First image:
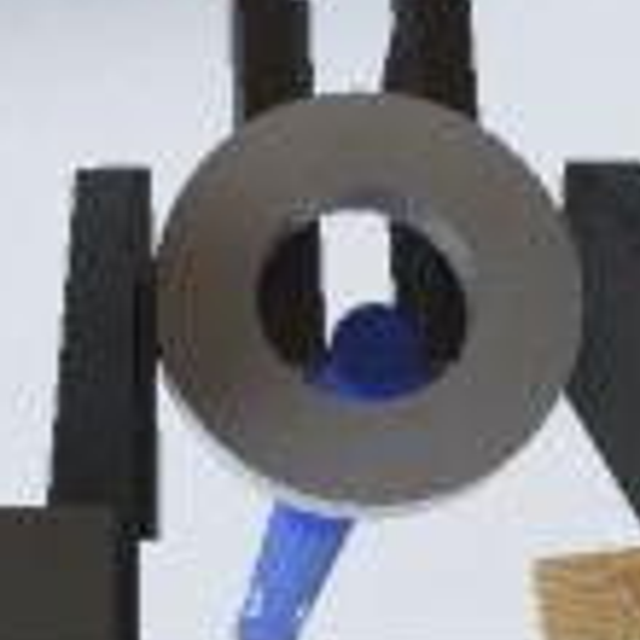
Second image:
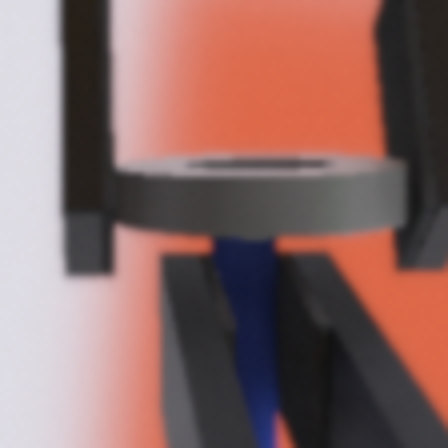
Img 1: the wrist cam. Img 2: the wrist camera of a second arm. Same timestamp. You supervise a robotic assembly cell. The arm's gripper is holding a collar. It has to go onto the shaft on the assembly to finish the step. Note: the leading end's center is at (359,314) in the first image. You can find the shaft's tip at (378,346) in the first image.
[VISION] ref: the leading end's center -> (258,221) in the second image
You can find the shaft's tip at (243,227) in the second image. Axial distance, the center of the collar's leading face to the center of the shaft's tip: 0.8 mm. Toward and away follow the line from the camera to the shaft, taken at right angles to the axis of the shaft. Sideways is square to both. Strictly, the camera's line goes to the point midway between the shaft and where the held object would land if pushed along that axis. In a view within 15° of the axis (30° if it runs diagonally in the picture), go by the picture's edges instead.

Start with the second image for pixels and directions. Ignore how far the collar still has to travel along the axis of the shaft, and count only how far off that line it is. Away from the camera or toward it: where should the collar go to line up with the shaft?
Away from it
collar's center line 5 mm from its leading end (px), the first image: (365,296)
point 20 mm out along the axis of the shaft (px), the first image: (408,270)
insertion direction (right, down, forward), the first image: [0.04, 0.31, 0.95]
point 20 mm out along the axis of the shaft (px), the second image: (242,35)
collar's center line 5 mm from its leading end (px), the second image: (258,173)
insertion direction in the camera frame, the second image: [0.02, 0.99, 0.14]
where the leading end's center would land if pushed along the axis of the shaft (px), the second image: (258,229)
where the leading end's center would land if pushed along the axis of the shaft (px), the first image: (358,317)
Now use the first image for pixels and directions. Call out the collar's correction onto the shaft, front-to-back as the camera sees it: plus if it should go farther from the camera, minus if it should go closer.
-1.5 mm
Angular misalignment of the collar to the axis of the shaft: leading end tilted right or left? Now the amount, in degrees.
0 deg
